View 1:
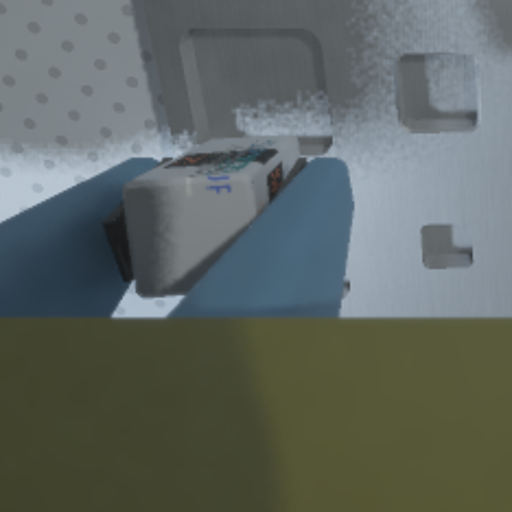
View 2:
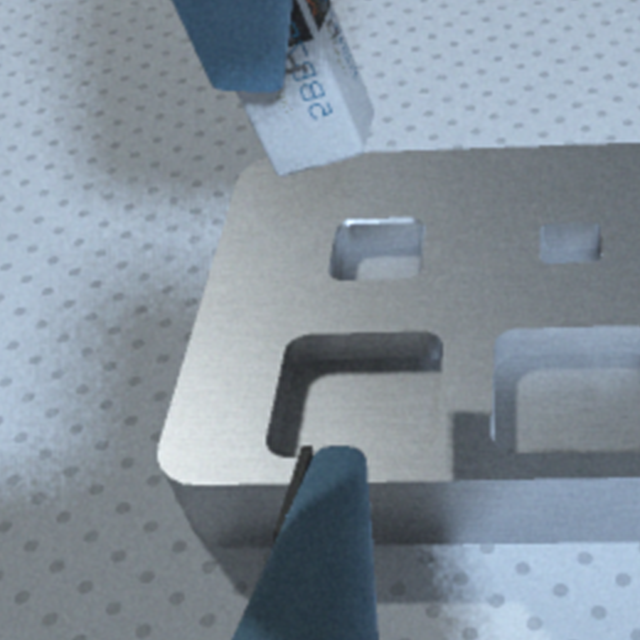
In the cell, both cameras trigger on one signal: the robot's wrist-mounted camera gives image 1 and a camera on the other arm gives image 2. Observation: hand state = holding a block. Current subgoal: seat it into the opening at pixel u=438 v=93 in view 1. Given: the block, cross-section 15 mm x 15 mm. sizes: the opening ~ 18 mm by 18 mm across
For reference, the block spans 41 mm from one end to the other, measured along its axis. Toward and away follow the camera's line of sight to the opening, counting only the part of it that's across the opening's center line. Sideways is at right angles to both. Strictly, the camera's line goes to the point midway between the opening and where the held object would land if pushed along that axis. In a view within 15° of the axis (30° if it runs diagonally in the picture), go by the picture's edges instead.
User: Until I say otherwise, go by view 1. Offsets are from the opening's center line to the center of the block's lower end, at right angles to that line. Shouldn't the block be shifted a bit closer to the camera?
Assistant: Yes

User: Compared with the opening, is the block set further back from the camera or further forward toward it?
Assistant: Further back

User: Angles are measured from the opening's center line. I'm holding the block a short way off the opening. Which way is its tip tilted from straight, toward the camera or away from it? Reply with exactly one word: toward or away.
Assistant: away

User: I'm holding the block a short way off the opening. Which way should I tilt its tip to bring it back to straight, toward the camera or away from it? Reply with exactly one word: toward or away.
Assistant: toward

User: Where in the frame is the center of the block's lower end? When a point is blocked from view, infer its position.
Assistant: (257, 178)

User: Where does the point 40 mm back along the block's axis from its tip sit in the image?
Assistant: (194, 235)

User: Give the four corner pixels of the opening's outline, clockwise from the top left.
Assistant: (395, 55), (476, 55), (478, 129), (401, 130)

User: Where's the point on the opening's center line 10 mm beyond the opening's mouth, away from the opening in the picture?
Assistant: (433, 108)

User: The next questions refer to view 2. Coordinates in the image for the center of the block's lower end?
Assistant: (327, 145)

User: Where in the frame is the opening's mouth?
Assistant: (377, 248)

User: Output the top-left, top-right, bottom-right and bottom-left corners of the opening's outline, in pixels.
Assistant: (340, 222), (423, 219), (417, 275), (329, 278)

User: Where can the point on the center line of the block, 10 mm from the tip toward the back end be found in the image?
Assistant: (302, 87)

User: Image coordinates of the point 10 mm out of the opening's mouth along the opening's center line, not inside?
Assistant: (370, 209)

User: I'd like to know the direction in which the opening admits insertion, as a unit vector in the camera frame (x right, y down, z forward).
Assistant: [0.06, 0.63, 0.77]

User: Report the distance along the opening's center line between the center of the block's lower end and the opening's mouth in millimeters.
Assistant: 44 mm

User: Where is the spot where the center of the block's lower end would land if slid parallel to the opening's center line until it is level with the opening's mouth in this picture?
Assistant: (369, 340)

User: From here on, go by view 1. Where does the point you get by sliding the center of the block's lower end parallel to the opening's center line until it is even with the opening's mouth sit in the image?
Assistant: (317, 98)
